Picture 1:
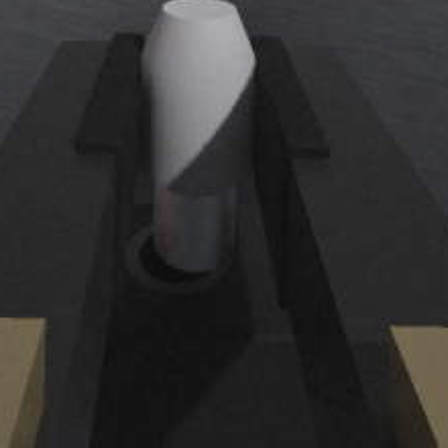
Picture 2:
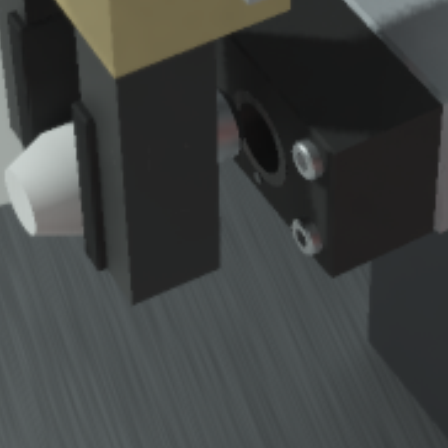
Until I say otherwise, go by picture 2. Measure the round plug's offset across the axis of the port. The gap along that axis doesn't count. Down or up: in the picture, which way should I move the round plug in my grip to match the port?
down
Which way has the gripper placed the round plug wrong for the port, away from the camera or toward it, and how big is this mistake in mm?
Toward the camera, 2 mm.
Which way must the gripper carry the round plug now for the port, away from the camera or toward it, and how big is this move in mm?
Away from the camera, 2 mm.
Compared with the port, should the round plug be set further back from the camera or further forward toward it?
Further back
